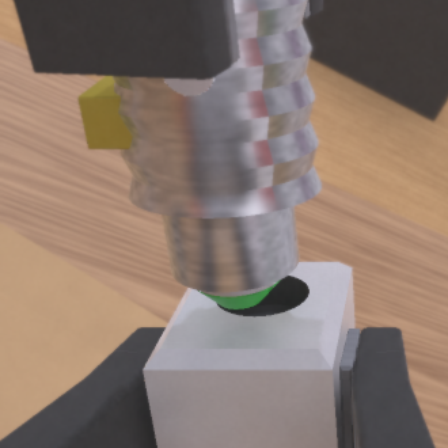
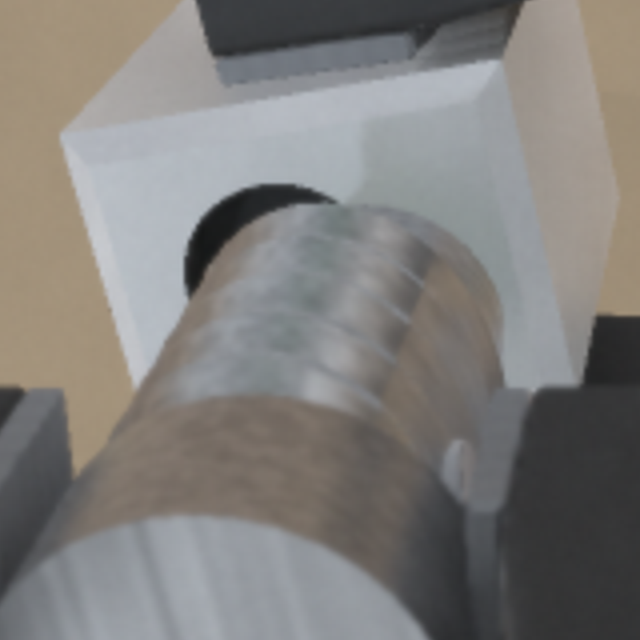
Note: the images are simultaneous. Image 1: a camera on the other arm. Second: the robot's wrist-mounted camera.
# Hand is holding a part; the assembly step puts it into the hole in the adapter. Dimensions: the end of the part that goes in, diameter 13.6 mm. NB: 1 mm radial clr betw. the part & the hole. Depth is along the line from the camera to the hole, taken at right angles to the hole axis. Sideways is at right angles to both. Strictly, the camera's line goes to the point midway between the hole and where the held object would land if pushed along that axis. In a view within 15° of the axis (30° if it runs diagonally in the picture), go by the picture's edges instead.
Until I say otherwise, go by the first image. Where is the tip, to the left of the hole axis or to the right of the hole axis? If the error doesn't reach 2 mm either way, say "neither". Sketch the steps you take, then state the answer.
Tip at [240, 298], hole at [262, 294]
Gap along the axis ≈ 3.4 mm
Pushed straight in, it lands at [243, 317]
Its miss has a component of 22.3 px to the left
Scale that way ≈ 6.28 px/mm
Offset = 22.3 / 6.28 = 3.6 mm
=> Left

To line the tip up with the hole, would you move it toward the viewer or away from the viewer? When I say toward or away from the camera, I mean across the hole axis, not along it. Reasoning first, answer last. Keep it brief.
The first image: tip at [240, 298], hole at [262, 294]
The second image: tip at [385, 298], hole at [284, 279]
Let g be the gap along the axis, d the offset away from the first image's camera, and s the offset to the right in the first image
s ≈ -3.6 mm
In the first image it looks -0.4 mm out along the axis: 0.89 g + 0.46 d + 0.01 s = -0.4
In the second image it looks 7.3 mm across the axis (right is positive): -0.59 d - 0.81 s = 7.3
Solving: g = 3.4 mm, d = -7.4 mm
=> Away

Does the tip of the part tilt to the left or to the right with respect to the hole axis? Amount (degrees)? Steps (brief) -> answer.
Tip at [240, 298]
30 mm back along its center line: [216, 110]
If it were straight, that would be at [217, 110]
The difference has a component of 2.0 px to the left
At about 7.32 px/mm, that's 2.0 / 7.32 = 0.3 mm
Its back end leans asin(0.3 / 30) = 1° that way, so its tip points to the right
=> 1 deg right
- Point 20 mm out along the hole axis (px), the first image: [250, 180]
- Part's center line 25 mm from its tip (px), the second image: [332, 433]
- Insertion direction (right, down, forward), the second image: [0.00, -0.38, 0.93]
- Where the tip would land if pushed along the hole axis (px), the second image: [392, 282]

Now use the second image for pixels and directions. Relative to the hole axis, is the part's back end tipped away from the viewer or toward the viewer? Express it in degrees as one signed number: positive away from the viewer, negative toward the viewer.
0
